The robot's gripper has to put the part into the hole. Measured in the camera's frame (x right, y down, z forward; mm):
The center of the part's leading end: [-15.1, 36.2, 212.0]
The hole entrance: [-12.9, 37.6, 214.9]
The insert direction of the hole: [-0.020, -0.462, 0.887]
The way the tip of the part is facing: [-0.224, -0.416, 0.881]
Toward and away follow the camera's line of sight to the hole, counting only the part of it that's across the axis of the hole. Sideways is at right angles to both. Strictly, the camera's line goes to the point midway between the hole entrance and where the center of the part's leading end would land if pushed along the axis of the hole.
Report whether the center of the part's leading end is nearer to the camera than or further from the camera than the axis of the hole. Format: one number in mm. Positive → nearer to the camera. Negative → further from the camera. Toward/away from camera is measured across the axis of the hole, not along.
2.4
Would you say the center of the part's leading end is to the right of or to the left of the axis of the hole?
Left
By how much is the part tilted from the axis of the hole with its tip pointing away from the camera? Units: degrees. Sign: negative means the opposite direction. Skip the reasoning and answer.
3.2
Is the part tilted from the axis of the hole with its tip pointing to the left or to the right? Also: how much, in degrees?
Left, 11.6°
